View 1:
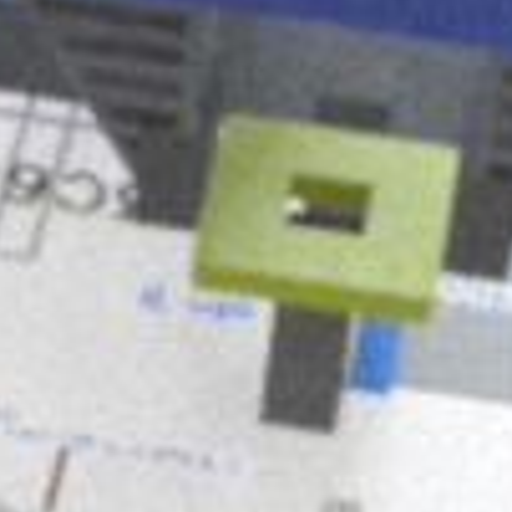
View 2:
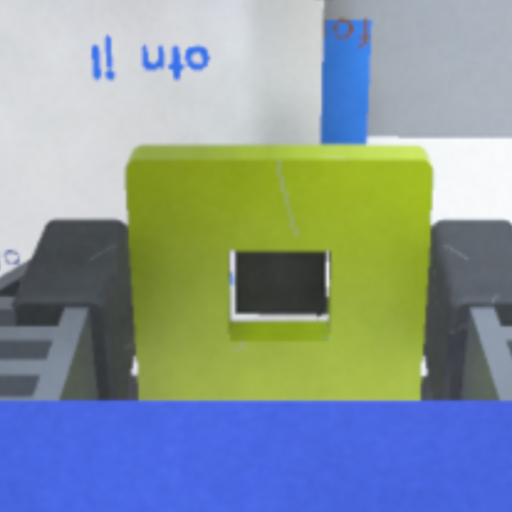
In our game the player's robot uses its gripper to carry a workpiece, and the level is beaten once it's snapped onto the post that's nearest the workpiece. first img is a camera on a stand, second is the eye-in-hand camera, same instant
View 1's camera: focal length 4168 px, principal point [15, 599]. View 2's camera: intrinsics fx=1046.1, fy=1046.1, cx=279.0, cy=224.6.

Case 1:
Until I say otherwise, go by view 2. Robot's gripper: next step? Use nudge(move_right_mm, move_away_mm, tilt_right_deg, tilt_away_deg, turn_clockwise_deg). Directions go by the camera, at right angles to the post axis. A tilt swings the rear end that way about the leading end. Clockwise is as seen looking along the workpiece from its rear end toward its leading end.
nudge(0.1, 0.2, 0, 0, 0)

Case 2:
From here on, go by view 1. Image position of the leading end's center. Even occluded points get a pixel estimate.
[323, 232]

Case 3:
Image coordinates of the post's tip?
[323, 240]

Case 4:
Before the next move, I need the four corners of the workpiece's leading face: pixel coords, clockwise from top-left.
[222, 140], [456, 177], [430, 328], [186, 288]

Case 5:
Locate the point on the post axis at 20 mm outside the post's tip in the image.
[339, 123]

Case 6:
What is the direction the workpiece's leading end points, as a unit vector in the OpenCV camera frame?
[-0.05, 0.72, 0.69]

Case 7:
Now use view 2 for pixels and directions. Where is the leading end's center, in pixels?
[279, 277]

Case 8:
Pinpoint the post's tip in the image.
[280, 274]

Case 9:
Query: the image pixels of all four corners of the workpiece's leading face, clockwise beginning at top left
[129, 143], [429, 143], [413, 397], [145, 397]

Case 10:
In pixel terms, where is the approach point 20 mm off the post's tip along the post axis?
[281, 363]

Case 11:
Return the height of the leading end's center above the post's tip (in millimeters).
1.3 mm

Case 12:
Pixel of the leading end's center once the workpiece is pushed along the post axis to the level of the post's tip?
[279, 272]

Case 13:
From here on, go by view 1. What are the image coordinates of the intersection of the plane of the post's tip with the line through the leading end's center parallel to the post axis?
[322, 239]
